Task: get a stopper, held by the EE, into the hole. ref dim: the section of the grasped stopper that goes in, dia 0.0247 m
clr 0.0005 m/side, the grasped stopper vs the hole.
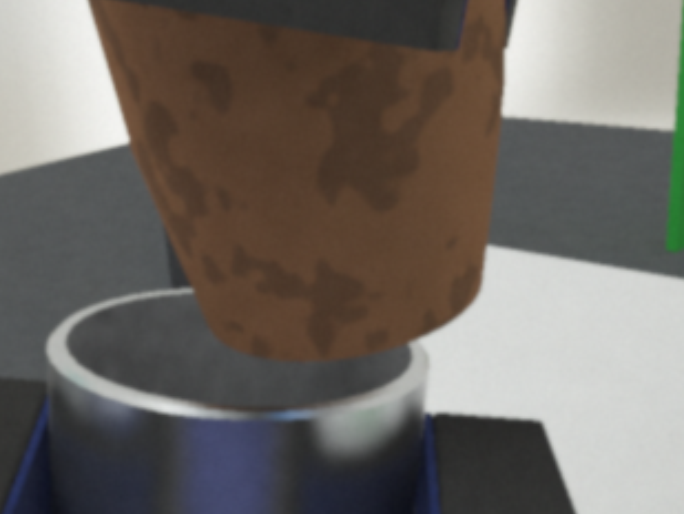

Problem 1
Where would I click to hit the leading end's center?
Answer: (342, 293)

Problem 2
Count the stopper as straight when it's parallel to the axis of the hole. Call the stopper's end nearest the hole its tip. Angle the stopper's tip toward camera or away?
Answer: toward

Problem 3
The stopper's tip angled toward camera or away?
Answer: away

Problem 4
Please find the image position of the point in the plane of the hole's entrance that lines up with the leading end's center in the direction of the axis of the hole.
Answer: (338, 353)

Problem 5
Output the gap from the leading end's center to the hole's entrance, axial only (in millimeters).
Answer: 4.6 mm

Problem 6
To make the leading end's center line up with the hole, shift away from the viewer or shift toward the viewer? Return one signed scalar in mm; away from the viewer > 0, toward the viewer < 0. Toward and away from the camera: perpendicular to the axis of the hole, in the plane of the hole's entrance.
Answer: 1.4

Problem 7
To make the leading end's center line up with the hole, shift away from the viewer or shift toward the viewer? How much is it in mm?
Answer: Away, 1.4 mm

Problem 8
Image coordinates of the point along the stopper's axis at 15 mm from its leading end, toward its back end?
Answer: (310, 83)

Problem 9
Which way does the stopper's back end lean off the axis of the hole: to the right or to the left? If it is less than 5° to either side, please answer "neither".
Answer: Left

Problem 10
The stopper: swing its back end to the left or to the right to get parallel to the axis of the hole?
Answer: Right

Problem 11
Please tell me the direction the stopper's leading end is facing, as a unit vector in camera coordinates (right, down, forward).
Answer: [0.17, 0.82, 0.55]

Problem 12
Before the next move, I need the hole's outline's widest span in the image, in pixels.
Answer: 347 px

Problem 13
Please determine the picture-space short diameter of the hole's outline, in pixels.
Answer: 114 px

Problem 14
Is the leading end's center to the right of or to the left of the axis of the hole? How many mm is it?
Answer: Right, 7.3 mm

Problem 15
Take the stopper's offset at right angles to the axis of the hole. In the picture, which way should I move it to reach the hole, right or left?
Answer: left

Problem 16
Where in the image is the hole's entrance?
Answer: (240, 341)

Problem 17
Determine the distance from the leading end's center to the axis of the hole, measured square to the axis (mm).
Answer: 7.4 mm
